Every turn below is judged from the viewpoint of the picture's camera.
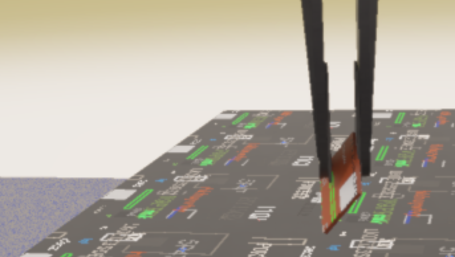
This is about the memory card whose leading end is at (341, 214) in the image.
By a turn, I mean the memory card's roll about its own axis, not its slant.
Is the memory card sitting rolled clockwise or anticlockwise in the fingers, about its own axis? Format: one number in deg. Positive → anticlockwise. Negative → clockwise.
-32
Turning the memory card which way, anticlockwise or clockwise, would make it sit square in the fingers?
Anticlockwise
